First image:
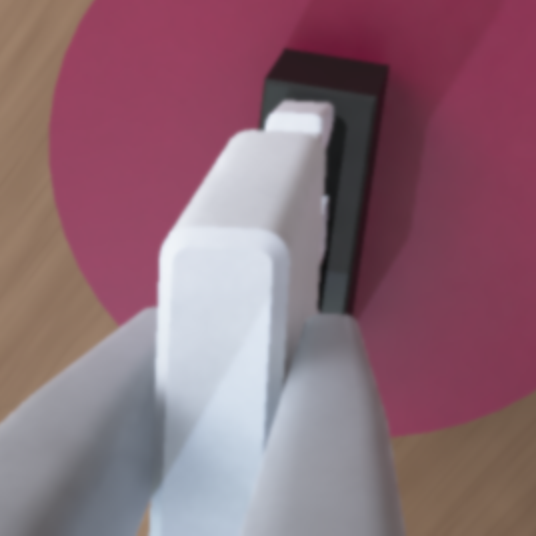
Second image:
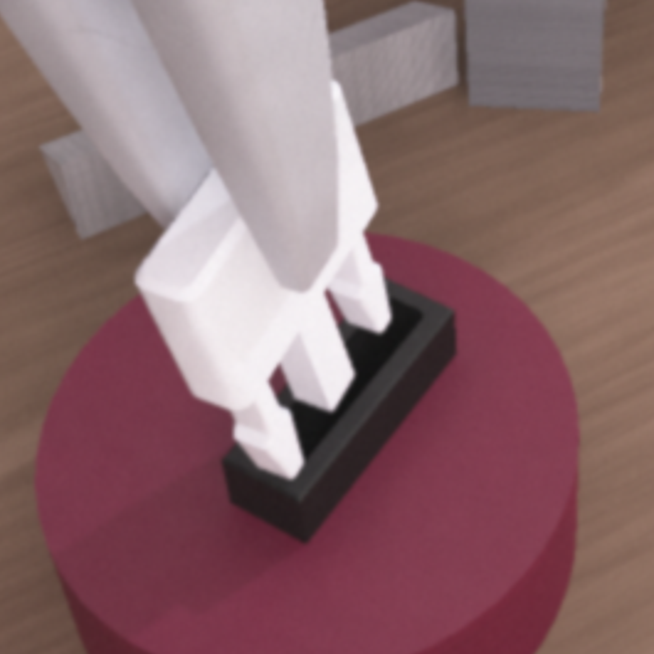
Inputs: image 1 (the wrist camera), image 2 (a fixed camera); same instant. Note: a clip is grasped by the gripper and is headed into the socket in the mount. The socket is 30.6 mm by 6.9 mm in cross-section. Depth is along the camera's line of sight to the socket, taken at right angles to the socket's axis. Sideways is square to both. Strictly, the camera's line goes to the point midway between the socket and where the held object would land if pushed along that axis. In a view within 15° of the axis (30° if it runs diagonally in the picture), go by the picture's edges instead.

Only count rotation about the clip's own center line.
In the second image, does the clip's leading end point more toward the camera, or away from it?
Away
